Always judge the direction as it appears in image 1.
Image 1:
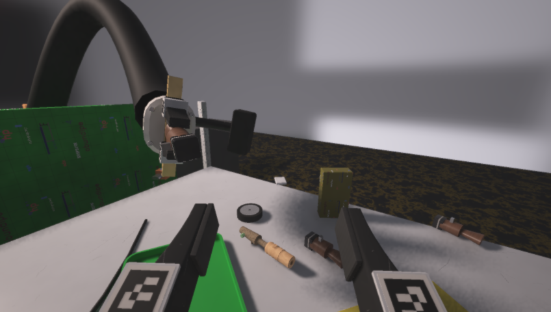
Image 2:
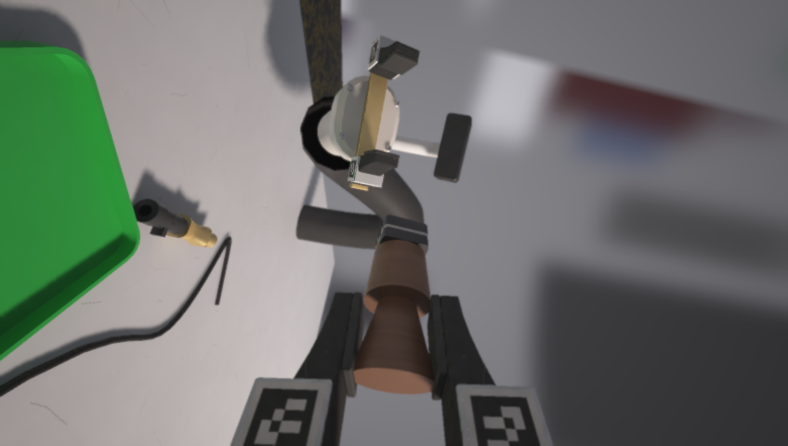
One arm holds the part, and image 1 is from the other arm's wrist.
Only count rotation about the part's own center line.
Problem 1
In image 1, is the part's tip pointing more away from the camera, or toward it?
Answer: toward
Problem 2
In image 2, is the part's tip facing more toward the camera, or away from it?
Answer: away
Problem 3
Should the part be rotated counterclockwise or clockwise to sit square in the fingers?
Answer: clockwise
